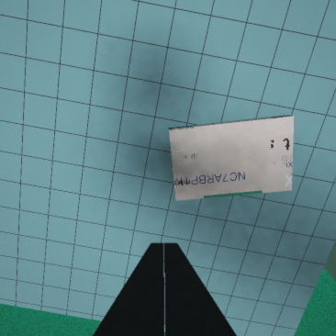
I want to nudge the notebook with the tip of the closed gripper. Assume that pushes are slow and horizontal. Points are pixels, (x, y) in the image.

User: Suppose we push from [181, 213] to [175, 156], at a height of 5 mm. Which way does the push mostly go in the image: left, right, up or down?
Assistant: up

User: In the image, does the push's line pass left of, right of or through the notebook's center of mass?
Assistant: Left of it

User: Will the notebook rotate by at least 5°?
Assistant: Yes.
